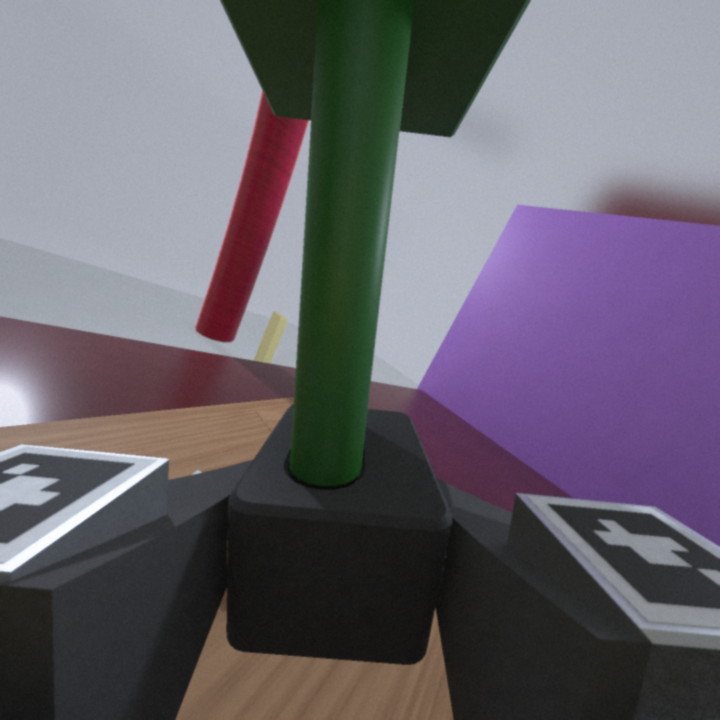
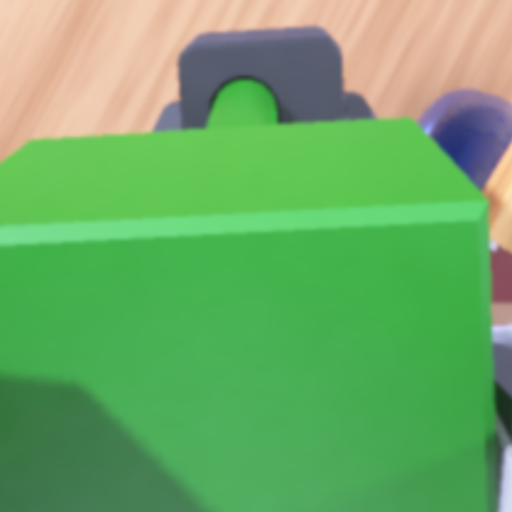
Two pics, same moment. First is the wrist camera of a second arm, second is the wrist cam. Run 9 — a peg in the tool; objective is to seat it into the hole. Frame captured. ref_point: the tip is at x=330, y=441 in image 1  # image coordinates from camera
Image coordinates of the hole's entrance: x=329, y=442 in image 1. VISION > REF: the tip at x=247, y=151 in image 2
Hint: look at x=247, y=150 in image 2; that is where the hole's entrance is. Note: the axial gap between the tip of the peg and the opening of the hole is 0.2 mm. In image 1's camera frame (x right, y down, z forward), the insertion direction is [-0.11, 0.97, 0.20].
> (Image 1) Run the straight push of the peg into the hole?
Yes. It's lined up and straight, so slide it straight in.

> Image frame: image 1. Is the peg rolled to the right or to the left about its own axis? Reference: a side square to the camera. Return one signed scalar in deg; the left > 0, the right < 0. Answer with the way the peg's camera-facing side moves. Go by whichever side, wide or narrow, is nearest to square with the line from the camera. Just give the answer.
3

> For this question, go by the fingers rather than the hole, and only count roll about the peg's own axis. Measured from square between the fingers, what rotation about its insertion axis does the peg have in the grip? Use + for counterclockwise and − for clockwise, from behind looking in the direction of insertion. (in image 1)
9°
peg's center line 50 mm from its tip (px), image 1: x=355, y=169
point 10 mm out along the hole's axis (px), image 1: x=334, y=395
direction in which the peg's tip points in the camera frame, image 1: [-0.10, 0.97, 0.20]
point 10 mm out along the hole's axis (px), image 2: x=245, y=164
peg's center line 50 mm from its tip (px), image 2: x=238, y=248
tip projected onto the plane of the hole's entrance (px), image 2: x=247, y=151
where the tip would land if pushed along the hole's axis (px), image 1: x=330, y=442

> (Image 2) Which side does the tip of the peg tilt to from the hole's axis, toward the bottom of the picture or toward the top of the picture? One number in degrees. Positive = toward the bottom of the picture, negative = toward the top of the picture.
0
